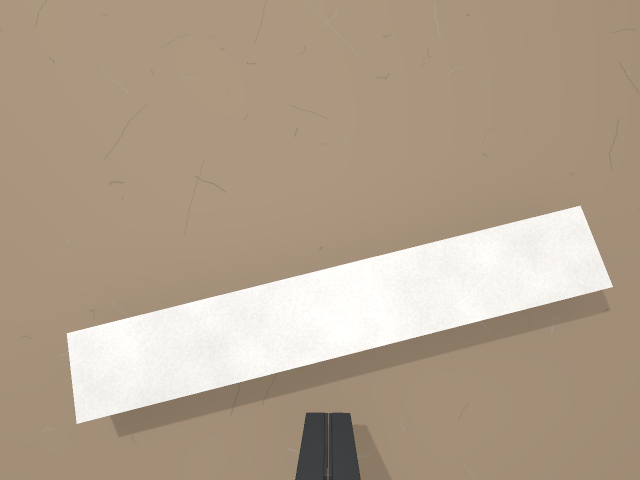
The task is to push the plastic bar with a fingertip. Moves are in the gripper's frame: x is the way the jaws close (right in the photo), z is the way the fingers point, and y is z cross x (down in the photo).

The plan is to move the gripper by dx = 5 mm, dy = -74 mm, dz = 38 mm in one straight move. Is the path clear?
No
